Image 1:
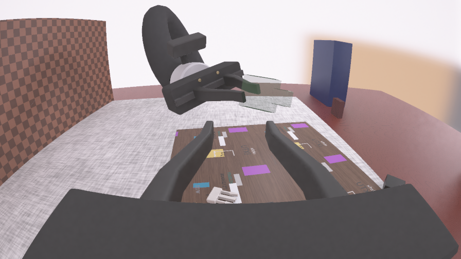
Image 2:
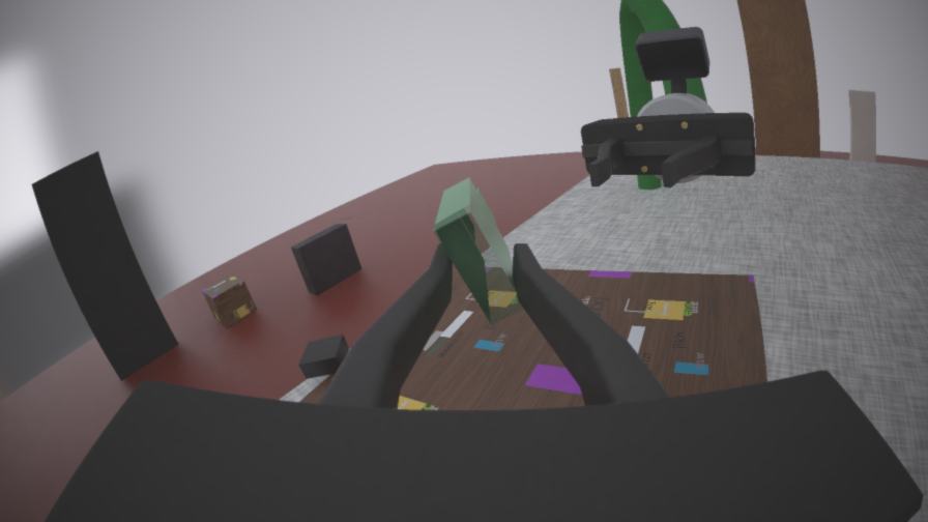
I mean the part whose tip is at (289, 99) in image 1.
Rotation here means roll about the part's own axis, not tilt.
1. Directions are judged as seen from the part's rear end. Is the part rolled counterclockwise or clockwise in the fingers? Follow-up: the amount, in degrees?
Counterclockwise, 29 degrees
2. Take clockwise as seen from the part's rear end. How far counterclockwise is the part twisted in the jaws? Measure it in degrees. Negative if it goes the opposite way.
29
